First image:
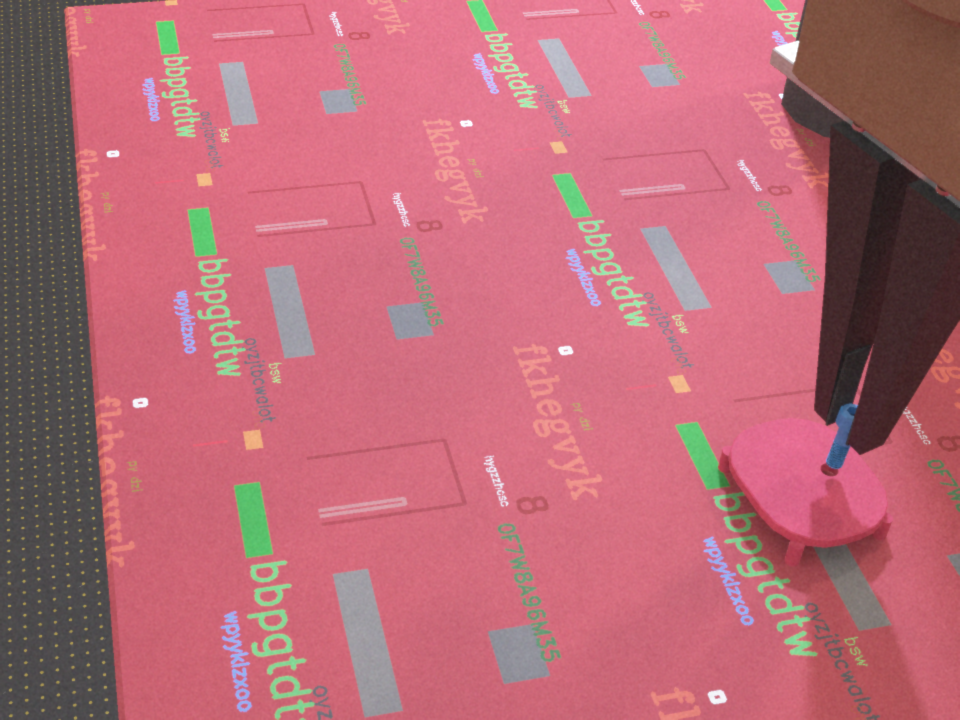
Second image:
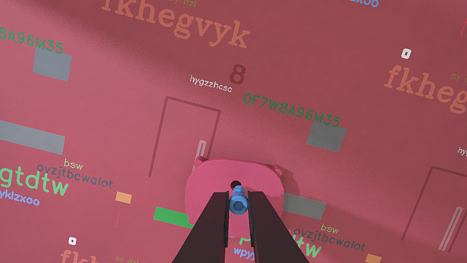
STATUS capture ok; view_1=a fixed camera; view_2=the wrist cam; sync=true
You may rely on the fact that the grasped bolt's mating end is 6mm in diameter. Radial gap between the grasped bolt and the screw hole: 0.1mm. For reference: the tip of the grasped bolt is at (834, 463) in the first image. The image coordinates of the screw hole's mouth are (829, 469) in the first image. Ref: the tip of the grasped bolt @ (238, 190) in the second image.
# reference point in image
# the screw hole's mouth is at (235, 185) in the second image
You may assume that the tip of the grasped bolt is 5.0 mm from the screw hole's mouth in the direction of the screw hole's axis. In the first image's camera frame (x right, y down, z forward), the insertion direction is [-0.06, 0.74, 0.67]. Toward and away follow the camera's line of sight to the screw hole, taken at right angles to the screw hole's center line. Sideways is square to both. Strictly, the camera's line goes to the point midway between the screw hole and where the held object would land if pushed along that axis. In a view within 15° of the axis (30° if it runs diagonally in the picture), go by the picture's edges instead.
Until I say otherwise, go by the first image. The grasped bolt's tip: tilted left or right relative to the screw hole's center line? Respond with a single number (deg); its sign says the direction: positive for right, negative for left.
-3

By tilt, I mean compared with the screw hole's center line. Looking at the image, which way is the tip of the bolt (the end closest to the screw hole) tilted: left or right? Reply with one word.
left

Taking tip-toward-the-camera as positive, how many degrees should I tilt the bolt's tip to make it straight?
-5 degrees

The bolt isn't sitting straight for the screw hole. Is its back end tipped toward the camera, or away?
Away

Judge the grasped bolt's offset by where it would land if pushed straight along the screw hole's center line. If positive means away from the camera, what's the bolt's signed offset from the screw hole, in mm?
-1.6 mm

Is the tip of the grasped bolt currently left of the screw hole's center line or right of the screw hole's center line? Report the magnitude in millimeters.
0.8 mm right

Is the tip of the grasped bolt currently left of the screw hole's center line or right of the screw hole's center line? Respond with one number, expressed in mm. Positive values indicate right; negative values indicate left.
0.8
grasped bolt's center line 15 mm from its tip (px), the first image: (846, 430)
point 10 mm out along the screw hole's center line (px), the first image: (836, 449)
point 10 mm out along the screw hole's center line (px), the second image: (235, 192)
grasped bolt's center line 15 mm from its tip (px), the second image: (238, 199)
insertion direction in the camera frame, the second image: [0.01, -0.20, 0.98]
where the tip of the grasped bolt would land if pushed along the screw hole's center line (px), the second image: (238, 187)
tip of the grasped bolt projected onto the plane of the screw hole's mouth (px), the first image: (830, 473)

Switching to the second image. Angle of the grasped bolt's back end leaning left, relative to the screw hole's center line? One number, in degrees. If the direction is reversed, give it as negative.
1
